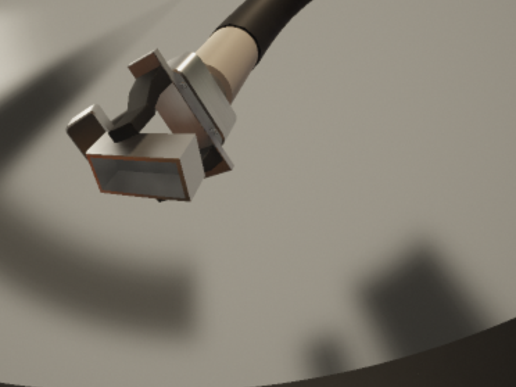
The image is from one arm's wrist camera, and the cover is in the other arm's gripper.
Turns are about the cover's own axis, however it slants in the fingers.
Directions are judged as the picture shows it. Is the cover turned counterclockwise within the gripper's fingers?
No

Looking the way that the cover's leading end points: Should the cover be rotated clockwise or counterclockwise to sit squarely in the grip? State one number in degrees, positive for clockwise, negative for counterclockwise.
23

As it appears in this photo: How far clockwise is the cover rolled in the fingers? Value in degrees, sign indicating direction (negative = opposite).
23

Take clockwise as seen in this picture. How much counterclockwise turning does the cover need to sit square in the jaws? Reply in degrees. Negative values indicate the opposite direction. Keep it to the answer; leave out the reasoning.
23
